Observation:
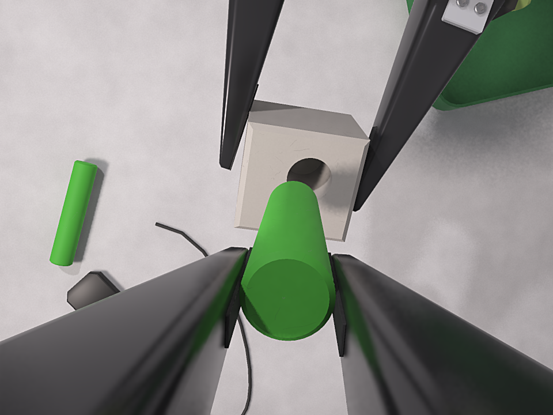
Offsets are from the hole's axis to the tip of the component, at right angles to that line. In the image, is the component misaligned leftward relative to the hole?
Yes
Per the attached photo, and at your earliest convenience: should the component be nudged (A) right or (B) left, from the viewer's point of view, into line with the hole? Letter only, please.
A
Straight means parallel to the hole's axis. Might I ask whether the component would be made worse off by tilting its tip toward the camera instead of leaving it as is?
No
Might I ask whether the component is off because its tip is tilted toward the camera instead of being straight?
No
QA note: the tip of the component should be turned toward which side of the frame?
Left
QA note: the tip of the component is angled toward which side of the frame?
Right
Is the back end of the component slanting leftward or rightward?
It slants leftward.
